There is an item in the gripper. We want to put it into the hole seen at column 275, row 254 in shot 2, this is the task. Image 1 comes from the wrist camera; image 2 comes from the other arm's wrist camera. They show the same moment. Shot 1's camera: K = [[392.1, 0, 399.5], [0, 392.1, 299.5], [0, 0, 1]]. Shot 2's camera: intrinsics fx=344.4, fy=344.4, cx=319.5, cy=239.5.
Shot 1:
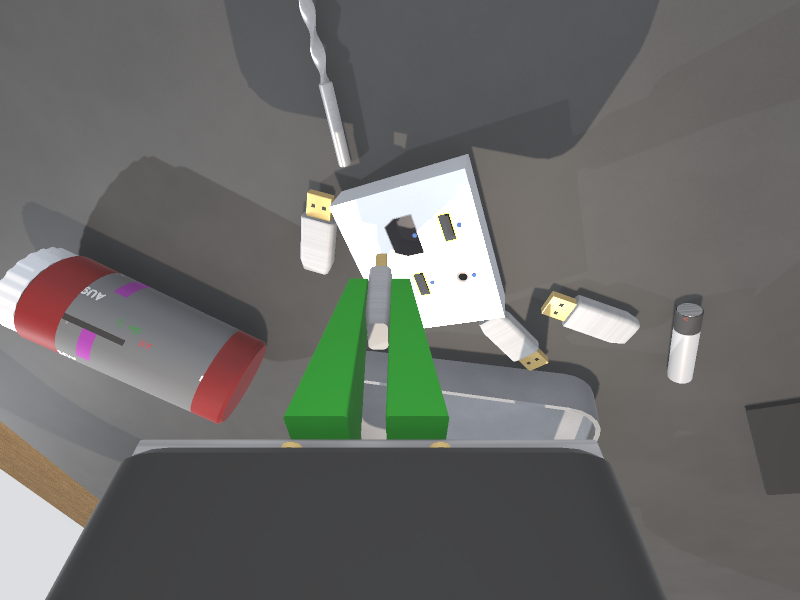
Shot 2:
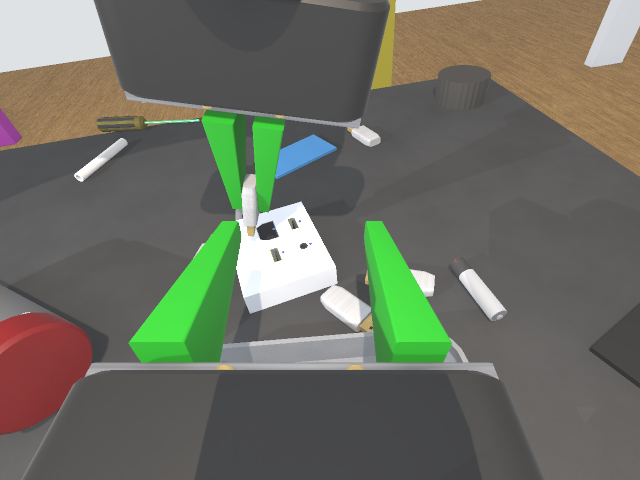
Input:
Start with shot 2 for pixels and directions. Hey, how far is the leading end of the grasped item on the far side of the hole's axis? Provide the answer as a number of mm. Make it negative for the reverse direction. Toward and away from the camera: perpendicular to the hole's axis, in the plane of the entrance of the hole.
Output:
20
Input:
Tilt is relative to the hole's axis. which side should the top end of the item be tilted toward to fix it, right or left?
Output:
left
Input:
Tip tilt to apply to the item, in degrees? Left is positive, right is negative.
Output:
-10.5°
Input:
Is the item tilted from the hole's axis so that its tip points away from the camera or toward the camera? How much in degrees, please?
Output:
away, 7.1°
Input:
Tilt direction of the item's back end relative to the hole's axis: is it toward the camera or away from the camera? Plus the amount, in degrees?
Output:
toward, 7.1°
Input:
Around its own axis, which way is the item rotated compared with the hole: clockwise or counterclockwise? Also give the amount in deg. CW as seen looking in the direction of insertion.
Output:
clockwise, 20.9°
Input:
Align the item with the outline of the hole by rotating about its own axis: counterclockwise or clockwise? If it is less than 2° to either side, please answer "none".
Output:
counterclockwise
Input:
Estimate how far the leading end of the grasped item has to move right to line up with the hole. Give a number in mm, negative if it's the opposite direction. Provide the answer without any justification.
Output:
11
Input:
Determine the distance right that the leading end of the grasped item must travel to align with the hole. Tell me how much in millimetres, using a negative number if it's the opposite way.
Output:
11
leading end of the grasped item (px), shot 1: [382, 264]
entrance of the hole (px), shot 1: [422, 284]
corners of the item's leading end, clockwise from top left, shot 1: [376, 252], [386, 252], [387, 275], [377, 275]
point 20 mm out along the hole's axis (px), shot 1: [414, 310]
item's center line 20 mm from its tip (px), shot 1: [380, 294]
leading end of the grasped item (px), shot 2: [252, 230]
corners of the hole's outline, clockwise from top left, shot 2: [270, 249], [276, 247], [281, 259], [274, 262]
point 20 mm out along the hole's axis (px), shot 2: [270, 233]
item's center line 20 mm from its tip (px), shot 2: [251, 209]
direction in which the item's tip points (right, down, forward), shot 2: [-0.12, 0.66, 0.74]
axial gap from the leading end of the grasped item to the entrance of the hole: 10 mm
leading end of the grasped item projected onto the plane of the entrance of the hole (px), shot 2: [255, 240]
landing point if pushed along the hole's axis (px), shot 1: [387, 252]
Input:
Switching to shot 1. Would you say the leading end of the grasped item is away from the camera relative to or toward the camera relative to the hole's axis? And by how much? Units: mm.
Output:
toward, 10 mm
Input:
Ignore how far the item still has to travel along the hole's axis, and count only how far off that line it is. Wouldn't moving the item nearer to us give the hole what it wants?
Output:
No
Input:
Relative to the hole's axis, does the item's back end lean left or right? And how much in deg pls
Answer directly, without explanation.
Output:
right, 12.6°
